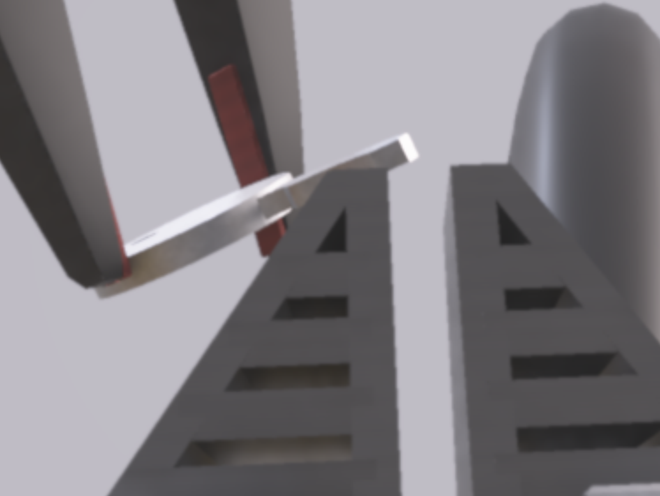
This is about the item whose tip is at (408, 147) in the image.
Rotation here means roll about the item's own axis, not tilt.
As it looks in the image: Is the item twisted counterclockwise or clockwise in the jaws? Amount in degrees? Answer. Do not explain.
16° counterclockwise

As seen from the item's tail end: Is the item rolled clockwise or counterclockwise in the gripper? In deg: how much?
16° clockwise

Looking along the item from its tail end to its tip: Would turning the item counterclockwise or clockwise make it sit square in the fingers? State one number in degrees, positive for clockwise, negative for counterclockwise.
-16

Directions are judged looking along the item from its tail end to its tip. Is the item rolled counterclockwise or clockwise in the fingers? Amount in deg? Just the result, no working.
16° clockwise
